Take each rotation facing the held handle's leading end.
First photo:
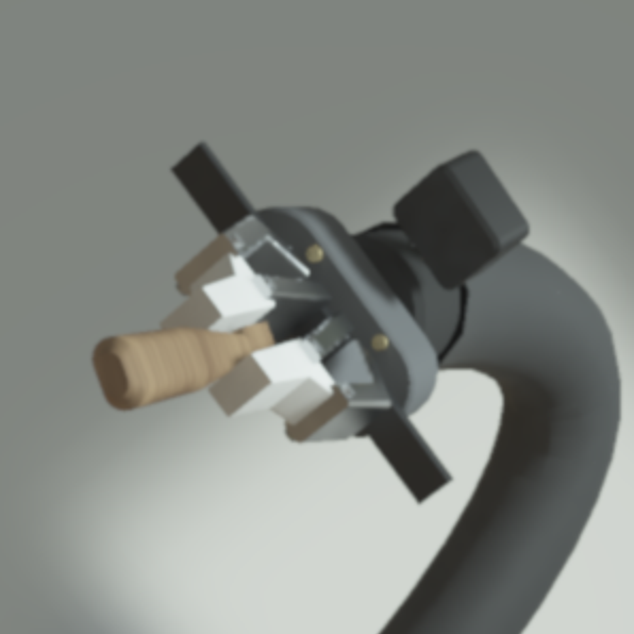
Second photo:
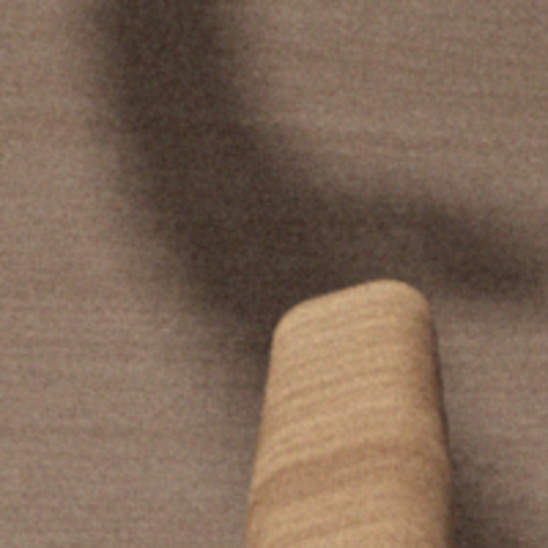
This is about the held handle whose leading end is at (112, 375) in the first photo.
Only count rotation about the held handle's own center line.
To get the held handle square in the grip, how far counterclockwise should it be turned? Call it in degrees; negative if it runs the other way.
18
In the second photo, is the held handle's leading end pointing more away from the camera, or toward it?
Away
